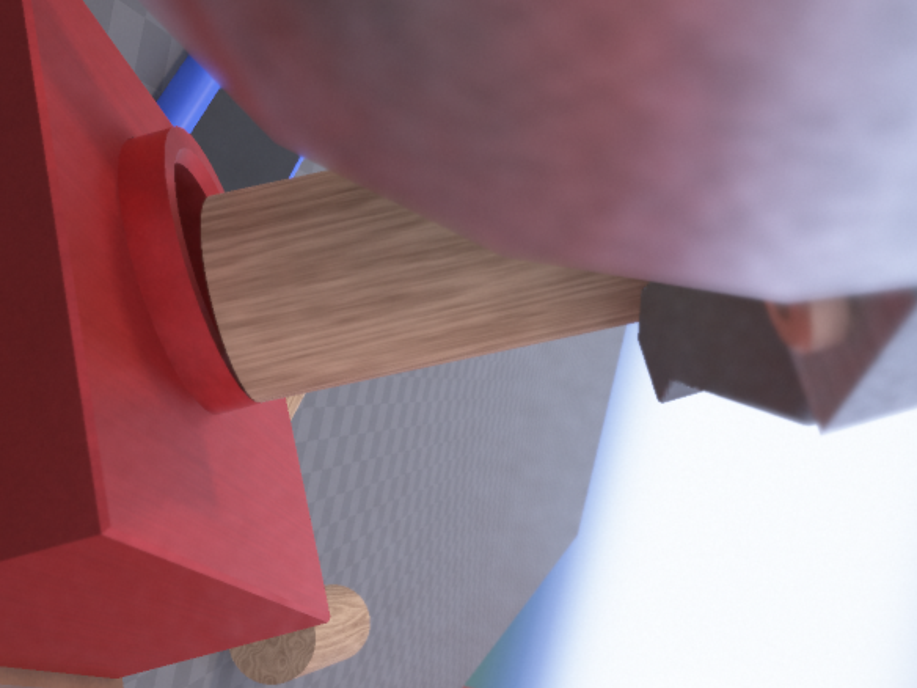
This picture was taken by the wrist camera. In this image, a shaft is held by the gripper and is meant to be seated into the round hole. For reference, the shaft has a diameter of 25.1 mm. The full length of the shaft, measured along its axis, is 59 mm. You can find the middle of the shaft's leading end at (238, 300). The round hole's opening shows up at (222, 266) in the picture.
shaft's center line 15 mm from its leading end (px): (360, 273)
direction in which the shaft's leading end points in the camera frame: [-0.98, 0.21, 0.03]
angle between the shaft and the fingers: 91°
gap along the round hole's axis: 1 mm
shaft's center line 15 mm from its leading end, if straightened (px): (358, 267)
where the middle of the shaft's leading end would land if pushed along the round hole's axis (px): (228, 302)

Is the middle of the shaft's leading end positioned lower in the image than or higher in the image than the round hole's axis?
lower

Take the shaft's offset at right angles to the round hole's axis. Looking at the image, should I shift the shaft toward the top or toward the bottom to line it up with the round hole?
Shift it toward the top of the image.

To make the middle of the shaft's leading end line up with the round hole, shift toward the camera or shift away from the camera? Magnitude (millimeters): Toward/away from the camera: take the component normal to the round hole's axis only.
3 mm away

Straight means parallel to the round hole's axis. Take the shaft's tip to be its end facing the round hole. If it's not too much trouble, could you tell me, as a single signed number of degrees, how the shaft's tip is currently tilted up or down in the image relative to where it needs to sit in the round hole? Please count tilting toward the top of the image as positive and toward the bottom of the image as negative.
+3°

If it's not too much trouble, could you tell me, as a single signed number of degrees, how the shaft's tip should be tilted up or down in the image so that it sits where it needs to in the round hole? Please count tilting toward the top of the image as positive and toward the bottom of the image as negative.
-3°

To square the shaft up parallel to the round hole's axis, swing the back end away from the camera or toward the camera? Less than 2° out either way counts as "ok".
ok
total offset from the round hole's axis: 5 mm
